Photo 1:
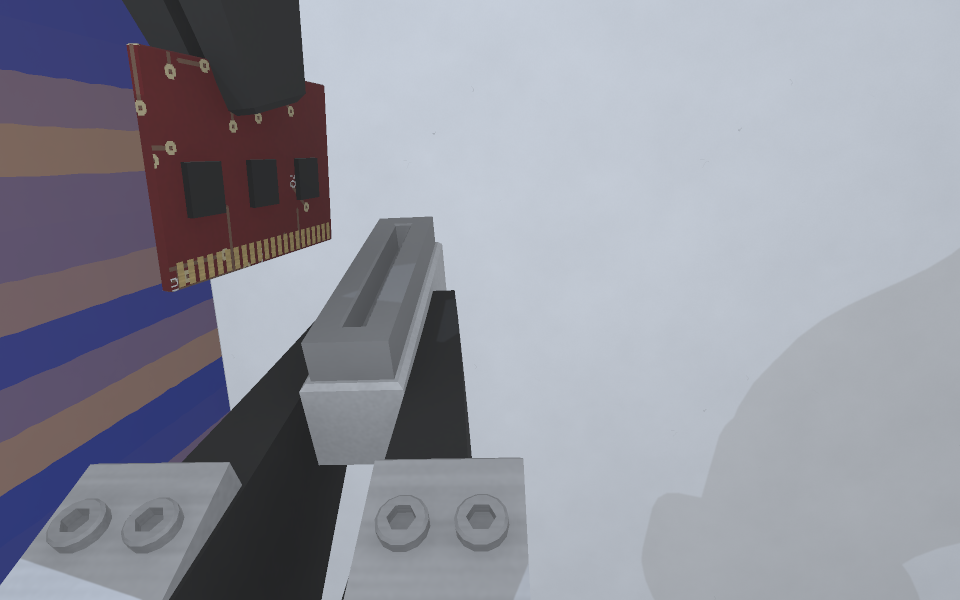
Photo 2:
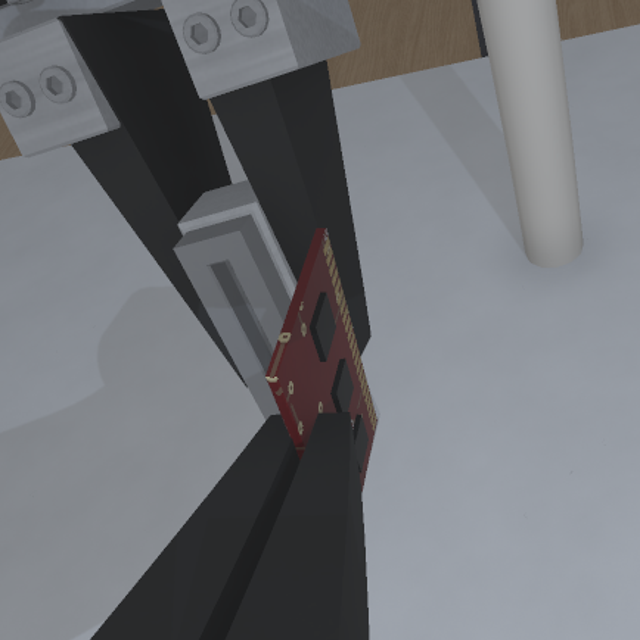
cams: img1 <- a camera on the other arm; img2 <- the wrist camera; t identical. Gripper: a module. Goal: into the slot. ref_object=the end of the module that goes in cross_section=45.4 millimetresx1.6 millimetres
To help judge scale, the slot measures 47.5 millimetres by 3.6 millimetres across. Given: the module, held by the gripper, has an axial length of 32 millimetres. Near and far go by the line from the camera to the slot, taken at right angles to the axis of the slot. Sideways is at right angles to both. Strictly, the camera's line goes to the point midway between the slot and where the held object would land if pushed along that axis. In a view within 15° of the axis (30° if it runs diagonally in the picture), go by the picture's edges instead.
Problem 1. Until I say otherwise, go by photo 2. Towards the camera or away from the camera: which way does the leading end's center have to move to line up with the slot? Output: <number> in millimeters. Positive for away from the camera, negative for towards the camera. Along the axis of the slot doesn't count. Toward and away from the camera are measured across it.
17.9
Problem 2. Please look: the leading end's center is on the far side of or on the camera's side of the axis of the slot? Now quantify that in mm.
camera's side, 17.9 mm
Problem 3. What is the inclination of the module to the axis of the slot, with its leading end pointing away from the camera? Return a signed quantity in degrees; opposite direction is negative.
-11
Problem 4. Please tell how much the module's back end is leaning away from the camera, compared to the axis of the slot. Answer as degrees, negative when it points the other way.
11
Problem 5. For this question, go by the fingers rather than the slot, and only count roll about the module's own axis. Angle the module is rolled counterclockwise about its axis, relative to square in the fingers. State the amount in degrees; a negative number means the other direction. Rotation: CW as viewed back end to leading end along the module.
3
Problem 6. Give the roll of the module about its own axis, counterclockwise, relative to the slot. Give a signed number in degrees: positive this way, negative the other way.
-11
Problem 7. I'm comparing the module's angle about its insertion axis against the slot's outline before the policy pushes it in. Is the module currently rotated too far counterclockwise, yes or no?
No.
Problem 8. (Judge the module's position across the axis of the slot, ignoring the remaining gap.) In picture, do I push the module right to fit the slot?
No
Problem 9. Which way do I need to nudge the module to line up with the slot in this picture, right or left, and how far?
Left, 10.6 mm
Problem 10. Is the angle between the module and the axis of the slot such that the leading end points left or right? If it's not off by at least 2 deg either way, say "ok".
left
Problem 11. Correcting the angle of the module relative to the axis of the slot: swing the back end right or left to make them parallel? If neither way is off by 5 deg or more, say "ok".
ok
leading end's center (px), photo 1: (266, 259)
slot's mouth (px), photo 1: (382, 264)
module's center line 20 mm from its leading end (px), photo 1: (256, 146)
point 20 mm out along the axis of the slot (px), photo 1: (367, 161)
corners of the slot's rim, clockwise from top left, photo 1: (395, 224), (410, 223), (364, 325), (341, 326)
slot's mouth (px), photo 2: (273, 373)
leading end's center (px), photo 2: (350, 335)
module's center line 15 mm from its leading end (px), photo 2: (334, 398)
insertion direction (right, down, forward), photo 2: [0.10, -0.63, 0.77]
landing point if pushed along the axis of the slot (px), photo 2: (355, 322)
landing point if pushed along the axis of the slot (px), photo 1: (272, 282)
